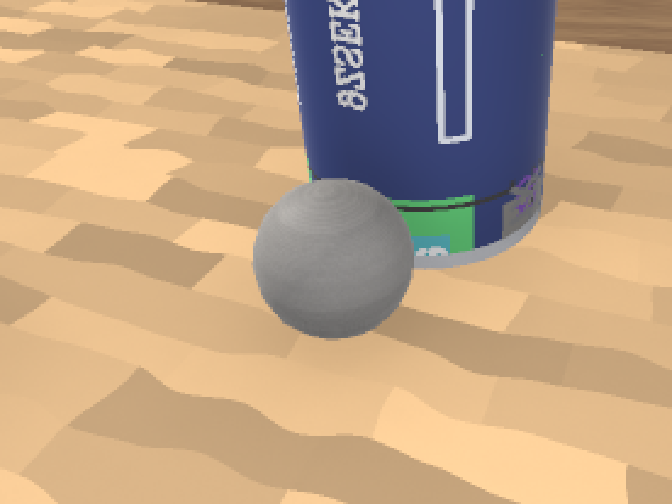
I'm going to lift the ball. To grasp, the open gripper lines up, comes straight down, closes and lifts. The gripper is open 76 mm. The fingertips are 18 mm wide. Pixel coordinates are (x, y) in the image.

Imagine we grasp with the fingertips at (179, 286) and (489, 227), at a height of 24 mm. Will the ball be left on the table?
No
